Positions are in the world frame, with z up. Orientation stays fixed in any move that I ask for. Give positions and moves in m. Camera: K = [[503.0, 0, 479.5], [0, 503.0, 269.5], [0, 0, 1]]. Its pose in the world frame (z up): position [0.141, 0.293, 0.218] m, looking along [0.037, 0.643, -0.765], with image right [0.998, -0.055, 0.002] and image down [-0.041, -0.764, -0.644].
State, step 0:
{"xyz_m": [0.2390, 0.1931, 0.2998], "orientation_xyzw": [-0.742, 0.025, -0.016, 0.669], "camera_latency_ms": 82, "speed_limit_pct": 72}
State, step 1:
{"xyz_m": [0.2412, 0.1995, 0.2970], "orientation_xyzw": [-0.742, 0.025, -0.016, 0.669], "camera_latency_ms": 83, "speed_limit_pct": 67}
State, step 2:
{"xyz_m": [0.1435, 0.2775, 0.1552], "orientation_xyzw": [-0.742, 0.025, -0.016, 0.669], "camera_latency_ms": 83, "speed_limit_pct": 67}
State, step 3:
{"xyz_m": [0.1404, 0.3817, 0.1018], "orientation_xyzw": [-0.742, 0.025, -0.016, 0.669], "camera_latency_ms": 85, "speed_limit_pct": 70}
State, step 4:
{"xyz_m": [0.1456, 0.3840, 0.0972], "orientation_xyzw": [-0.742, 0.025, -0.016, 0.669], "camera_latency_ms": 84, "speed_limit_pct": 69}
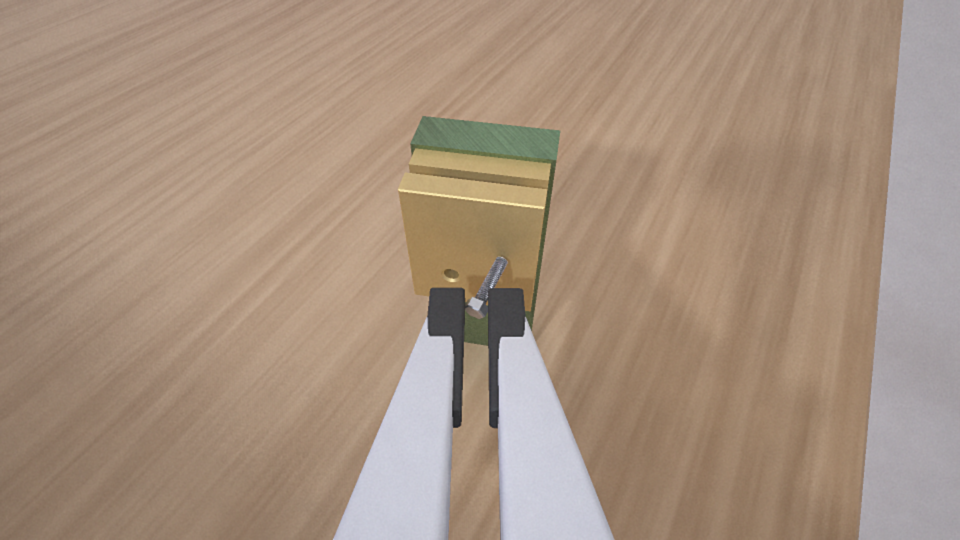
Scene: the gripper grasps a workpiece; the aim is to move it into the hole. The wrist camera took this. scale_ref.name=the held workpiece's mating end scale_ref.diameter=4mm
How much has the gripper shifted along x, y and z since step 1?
[-0.0956, 0.1845, -0.1998]
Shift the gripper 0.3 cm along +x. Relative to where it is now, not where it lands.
[0.0030, 0.0000, 0.0000]
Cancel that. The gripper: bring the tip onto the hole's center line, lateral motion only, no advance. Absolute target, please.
[0.1289, 0.3880, 0.0850]
